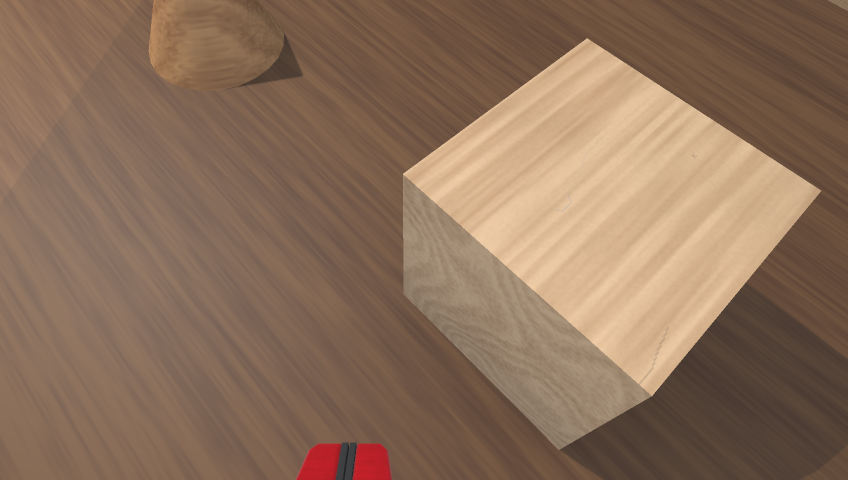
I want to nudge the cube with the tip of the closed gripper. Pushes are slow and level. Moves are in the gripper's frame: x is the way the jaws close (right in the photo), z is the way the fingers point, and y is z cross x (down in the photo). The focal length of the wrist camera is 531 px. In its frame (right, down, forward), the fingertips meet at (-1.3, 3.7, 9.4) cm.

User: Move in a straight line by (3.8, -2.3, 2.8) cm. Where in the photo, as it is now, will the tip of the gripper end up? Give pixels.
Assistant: (538, 268)

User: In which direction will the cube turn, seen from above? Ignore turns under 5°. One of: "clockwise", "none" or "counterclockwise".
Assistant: none
